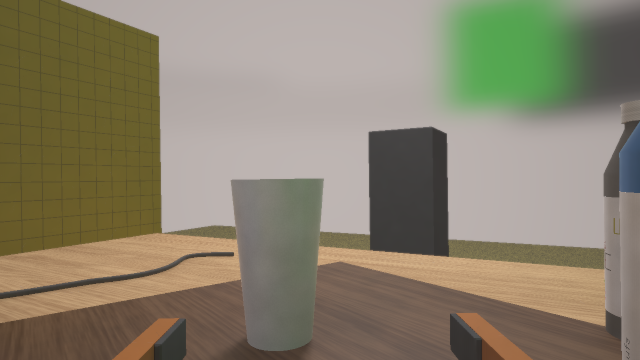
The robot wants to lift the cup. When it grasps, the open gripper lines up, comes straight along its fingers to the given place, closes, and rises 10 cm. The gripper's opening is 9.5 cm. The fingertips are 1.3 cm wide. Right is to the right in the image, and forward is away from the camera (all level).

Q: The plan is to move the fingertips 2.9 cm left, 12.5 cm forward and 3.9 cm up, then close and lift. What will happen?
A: It's held firmly, and lifts cleanly.

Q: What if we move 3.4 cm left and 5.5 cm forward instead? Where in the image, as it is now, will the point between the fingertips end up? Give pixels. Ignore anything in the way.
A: (251, 291)

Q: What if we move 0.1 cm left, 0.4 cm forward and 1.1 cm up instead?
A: (315, 301)
